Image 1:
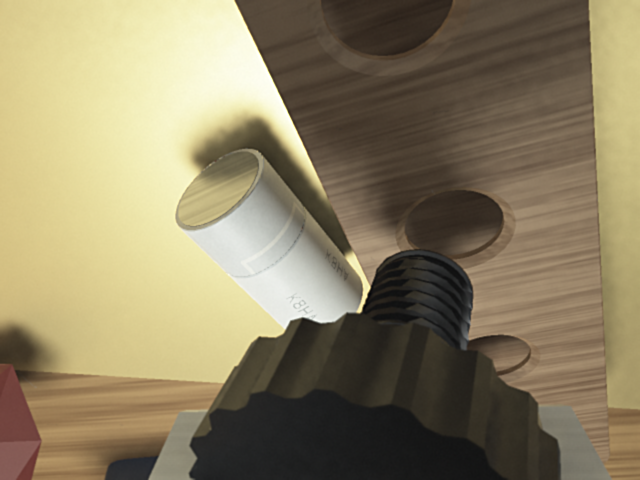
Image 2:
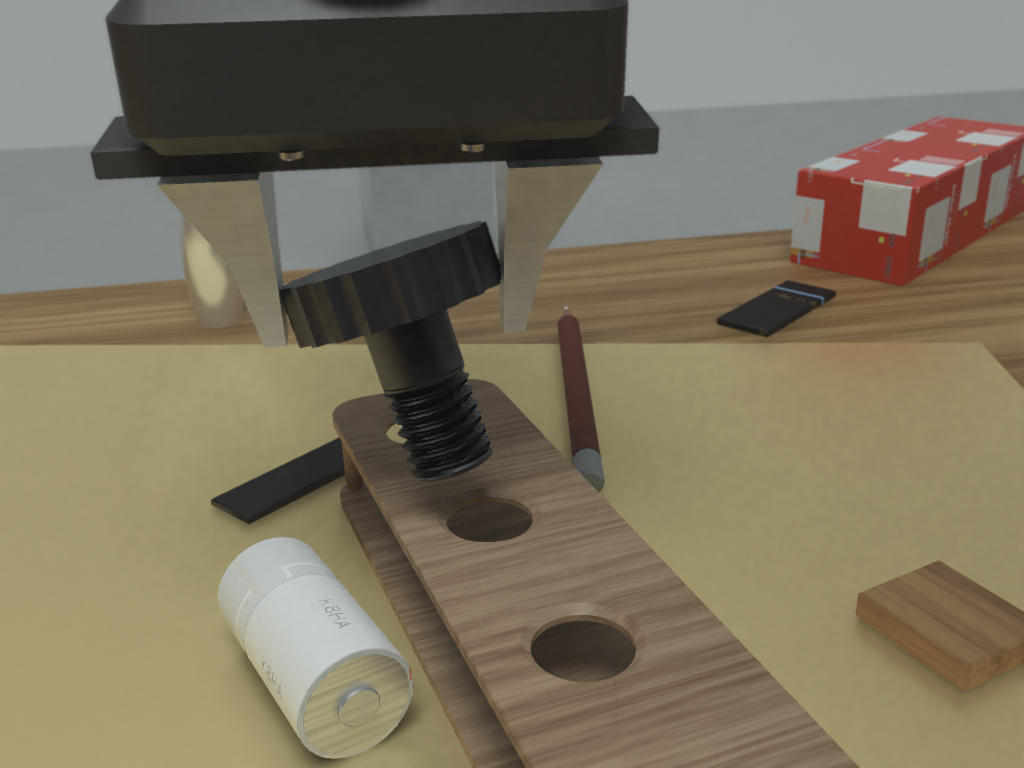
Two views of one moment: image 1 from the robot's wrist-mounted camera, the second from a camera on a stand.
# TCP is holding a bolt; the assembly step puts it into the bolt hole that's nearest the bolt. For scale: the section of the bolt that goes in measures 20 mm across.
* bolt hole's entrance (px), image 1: (454, 231)
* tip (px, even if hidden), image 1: (423, 288)
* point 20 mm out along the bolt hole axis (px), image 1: (469, 308)
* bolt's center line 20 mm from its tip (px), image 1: (404, 359)
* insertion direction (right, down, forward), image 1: [0.04, -0.71, 0.70]
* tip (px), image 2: (453, 465)
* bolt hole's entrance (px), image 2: (489, 513)
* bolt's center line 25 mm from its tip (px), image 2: (419, 363)
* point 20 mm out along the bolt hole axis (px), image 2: (486, 438)
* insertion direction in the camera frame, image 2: [0.02, 0.91, 0.42]
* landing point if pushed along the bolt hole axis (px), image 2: (456, 518)
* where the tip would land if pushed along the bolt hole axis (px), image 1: (416, 236)
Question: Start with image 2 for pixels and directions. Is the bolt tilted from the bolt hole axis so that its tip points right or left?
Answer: right
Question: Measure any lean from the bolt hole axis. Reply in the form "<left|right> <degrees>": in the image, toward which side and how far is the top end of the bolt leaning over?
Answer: left 16
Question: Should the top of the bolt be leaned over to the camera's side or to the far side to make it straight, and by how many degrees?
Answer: To the camera's side, 13 degrees.
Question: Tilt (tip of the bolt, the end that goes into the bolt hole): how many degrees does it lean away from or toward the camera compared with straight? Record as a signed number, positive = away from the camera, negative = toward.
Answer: -13°
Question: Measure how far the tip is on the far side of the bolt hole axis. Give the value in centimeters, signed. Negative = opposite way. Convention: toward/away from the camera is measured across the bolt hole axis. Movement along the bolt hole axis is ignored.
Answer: -0.1
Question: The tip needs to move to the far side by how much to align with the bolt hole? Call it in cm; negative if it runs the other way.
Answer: 0.1
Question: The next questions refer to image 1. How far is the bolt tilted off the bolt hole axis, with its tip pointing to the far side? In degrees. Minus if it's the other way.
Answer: 16
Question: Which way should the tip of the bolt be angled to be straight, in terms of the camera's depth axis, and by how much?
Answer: Toward the camera, 16°
